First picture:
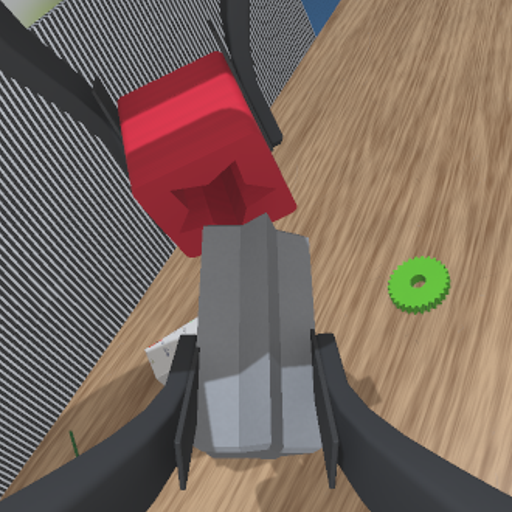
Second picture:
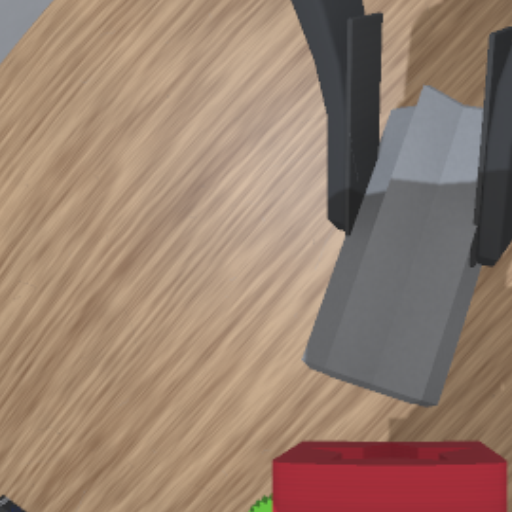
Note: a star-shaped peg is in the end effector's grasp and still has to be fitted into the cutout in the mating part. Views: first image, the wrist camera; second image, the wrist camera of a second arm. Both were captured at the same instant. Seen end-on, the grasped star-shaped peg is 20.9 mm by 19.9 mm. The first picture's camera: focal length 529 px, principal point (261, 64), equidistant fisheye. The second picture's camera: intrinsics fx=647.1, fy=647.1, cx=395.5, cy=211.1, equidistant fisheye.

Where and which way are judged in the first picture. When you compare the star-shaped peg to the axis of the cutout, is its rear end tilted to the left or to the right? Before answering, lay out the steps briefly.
Leading end at (252, 237)
30 mm back along its center line: (253, 383)
If it were straight, that would be at (306, 369)
The difference has a component of 54.8 px to the left
At about 5.92 px/mm, that's 54.8 / 5.92 = 9.3 mm
Its rear end leans asin(9.3 / 30) = 18° that way, so its leading end points to the right
Final answer: left

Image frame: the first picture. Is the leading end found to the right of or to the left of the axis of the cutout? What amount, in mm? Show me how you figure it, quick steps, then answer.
Leading end at (252, 237), cutout at (220, 202)
Gap along the axis ≈ 8.4 mm
Pushed straight in, it lands at (241, 206)
Its miss has a component of 17.7 px to the right
Scale that way ≈ 4.84 px/mm
Offset = 17.7 / 4.84 = 3.7 mm
Final answer: right, 3.7 mm

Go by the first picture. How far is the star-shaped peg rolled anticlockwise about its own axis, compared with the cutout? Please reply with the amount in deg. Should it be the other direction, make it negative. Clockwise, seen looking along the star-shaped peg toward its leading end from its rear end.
4

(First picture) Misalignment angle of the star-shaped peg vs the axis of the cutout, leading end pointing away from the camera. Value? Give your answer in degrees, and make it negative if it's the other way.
-4

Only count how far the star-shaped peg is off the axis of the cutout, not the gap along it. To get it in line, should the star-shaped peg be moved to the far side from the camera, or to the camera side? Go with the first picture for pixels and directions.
To the camera side, 3.5 mm.

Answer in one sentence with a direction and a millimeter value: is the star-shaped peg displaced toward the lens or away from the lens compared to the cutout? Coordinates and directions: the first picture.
It is displaced 3.5 mm away from the lens.

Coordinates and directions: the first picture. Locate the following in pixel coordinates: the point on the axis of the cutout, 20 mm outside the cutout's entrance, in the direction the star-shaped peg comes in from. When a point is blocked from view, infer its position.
(249, 282)

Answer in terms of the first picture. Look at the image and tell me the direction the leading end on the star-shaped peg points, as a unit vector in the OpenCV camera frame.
[-0.01, -0.67, 0.74]

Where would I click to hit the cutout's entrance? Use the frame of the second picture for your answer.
(390, 451)

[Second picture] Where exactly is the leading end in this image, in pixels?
(368, 389)

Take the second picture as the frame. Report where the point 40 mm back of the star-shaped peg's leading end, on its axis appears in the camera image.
(453, 134)

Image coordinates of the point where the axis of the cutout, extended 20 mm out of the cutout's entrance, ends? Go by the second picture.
(390, 304)

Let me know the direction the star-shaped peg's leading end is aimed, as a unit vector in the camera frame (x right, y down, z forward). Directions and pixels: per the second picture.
[-0.31, 0.91, -0.26]

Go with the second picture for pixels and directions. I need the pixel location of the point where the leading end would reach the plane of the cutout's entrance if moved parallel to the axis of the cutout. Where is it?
(368, 448)

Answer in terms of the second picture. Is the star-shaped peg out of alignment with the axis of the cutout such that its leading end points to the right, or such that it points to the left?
left

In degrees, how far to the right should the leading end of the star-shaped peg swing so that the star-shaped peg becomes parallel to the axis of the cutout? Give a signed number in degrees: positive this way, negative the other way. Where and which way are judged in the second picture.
18
